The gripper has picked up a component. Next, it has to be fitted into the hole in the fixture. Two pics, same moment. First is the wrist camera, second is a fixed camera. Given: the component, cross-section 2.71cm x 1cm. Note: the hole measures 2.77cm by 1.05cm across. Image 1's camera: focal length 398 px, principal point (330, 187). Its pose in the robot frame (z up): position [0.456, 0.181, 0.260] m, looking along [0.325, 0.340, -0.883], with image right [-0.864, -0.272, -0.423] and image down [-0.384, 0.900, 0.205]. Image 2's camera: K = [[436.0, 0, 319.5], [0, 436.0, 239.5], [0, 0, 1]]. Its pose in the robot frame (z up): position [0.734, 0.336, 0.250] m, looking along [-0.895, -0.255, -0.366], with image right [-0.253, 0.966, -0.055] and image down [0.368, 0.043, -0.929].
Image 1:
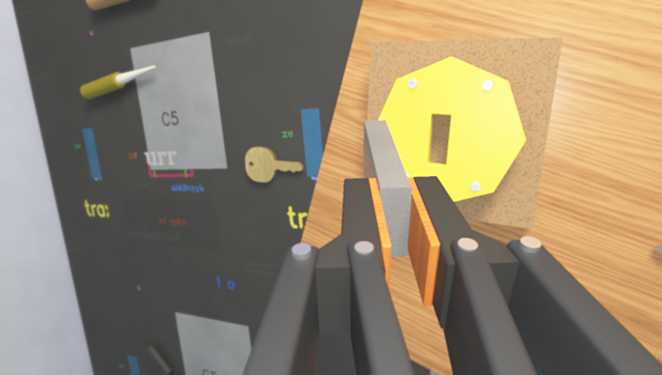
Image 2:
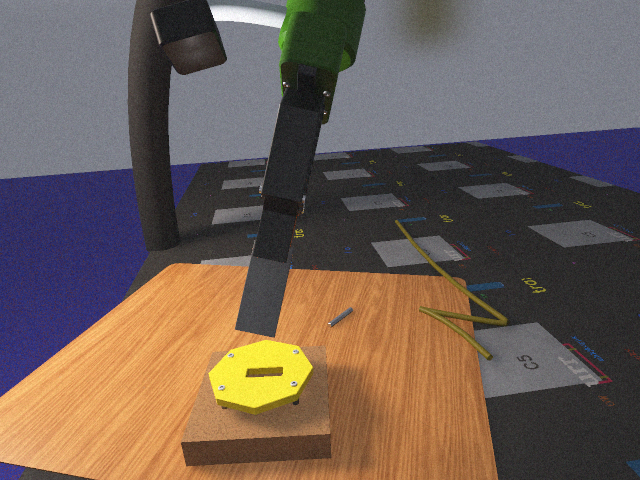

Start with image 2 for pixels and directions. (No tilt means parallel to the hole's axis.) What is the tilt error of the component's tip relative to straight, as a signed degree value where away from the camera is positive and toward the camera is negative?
-23°
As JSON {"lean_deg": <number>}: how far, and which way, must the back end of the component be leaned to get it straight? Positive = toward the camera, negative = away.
{"lean_deg": 23}
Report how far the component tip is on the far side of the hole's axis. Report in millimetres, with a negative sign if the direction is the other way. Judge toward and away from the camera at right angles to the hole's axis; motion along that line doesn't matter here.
-20.0
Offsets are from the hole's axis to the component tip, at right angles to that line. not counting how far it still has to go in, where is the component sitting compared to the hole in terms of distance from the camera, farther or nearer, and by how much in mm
nearer, 20.0 mm
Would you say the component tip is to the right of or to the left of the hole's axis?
left
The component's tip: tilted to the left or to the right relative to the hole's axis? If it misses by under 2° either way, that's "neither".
left
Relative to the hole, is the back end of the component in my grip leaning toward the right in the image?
Yes
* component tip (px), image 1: (374, 148)
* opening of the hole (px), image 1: (438, 140)
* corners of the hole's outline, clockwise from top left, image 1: (431, 113), (451, 114), (446, 166), (426, 164)
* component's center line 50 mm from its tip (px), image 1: (389, 206)
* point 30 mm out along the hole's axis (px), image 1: (427, 146)
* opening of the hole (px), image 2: (264, 371)
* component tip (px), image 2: (255, 332)
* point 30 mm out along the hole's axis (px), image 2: (260, 338)
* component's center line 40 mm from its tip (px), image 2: (268, 274)
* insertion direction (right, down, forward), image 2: [0.06, 0.93, 0.37]
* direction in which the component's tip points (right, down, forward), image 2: [-0.21, 0.98, -0.08]
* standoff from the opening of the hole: 48.2 mm
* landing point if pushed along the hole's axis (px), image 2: (262, 390)
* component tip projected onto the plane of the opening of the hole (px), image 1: (402, 138)
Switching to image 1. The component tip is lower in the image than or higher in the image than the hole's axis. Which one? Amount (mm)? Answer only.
higher, 0.1 mm
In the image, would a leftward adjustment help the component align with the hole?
No
